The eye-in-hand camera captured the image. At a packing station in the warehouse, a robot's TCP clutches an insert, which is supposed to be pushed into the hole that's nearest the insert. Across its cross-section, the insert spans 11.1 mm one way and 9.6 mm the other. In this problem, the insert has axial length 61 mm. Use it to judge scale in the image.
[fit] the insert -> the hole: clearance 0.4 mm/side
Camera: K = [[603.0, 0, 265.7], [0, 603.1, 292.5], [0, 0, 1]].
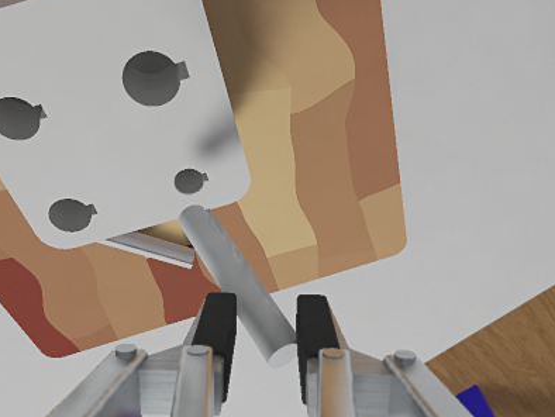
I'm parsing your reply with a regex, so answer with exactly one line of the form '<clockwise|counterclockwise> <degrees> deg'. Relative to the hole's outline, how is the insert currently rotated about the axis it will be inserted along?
clockwise 13 deg

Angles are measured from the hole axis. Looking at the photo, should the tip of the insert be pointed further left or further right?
It should be pointed further right.

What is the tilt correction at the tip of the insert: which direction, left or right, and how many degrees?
Right, 18°

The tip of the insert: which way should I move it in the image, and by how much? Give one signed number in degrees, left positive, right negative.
-18°

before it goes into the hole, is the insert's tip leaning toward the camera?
yes
